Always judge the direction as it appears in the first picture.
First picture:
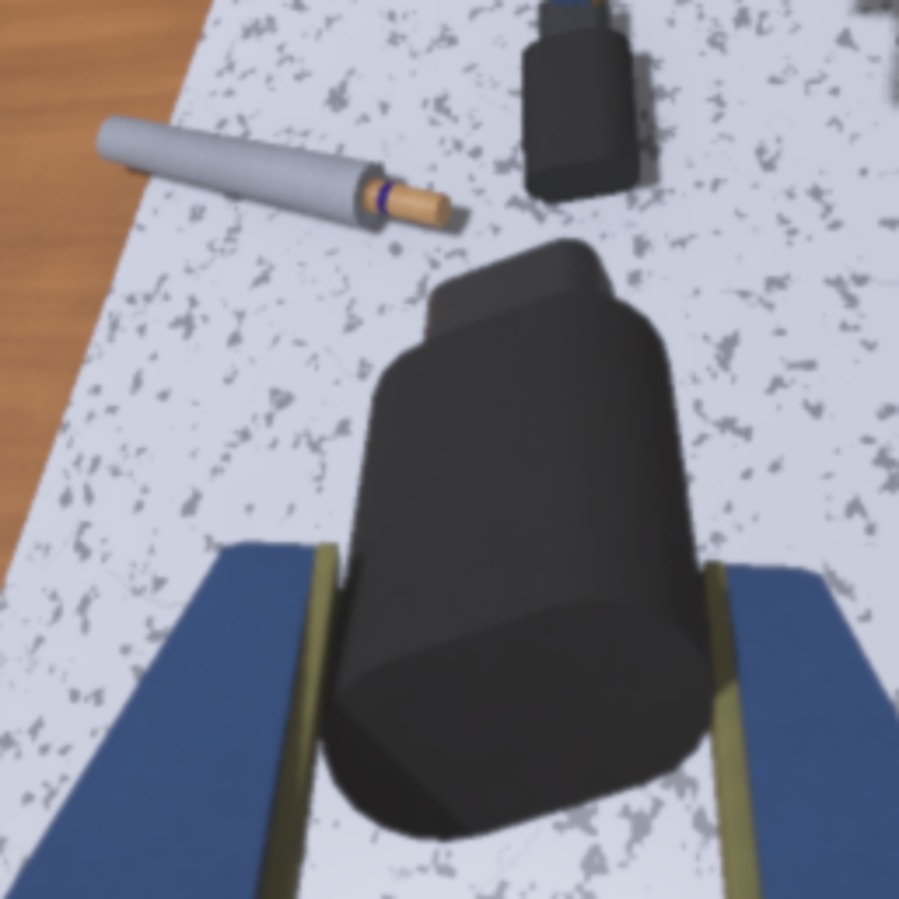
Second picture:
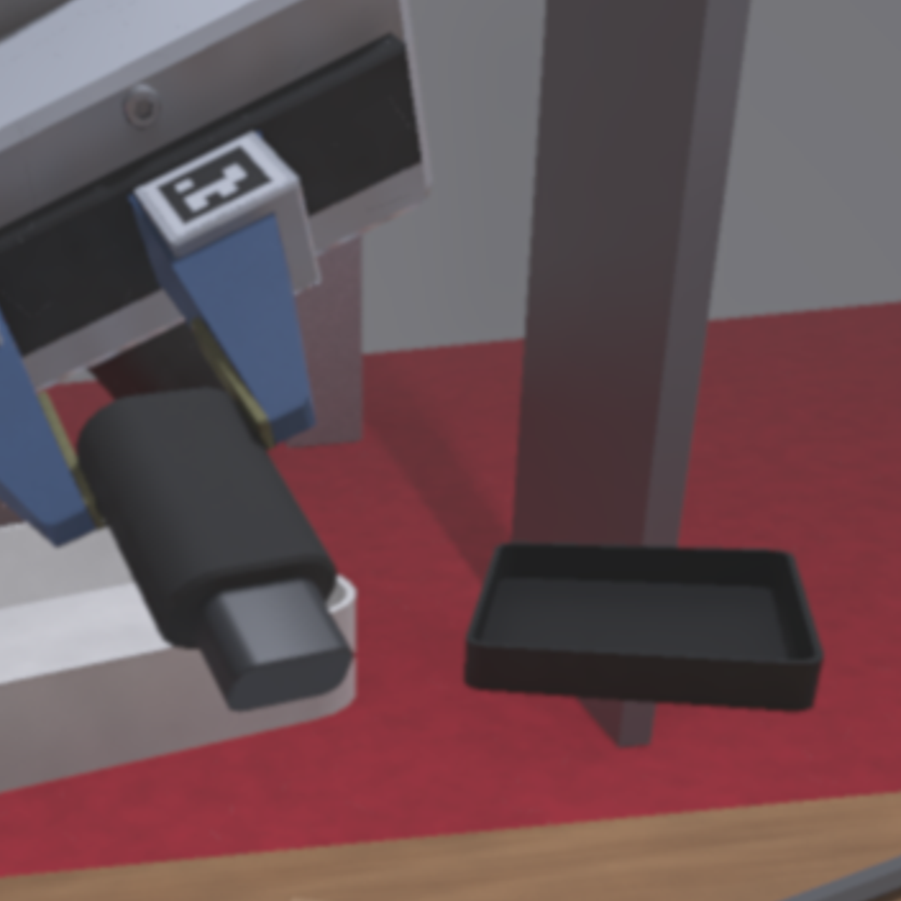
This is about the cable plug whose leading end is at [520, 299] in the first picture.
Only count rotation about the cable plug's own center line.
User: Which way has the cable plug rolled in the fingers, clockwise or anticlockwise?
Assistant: Anticlockwise

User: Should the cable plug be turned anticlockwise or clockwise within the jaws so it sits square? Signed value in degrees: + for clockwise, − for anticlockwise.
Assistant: +25
